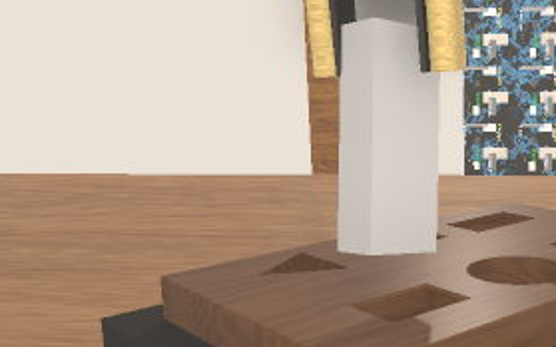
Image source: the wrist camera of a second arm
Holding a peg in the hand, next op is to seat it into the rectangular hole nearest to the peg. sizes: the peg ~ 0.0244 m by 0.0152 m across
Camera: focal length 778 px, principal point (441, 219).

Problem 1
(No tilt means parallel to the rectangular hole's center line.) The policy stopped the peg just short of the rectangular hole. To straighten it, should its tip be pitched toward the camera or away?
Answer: Its tip should be pitched away from the camera.
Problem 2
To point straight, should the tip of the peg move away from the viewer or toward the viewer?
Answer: away
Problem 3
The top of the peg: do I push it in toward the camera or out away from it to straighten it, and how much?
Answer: In toward the camera, 10.2 degrees
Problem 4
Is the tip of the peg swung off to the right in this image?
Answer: No.
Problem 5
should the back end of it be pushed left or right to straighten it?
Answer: left
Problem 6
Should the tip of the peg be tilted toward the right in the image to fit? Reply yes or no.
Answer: yes
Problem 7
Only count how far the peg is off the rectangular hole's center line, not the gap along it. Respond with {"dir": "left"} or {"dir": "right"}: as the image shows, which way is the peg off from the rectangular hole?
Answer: {"dir": "left"}
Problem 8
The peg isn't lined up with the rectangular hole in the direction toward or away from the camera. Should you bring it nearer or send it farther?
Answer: Nearer
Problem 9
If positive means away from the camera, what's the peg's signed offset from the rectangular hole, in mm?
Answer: +6 mm
